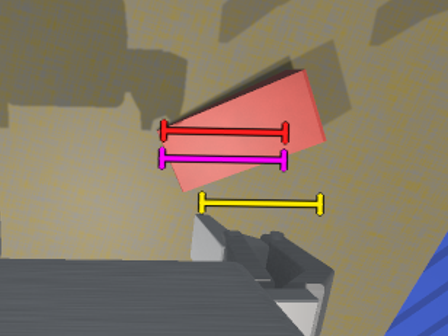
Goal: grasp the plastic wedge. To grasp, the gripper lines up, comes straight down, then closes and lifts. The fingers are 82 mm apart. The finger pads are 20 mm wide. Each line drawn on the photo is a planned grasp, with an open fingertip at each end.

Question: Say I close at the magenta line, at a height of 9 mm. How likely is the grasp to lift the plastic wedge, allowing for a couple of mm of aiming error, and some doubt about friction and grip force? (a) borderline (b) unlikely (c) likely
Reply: b
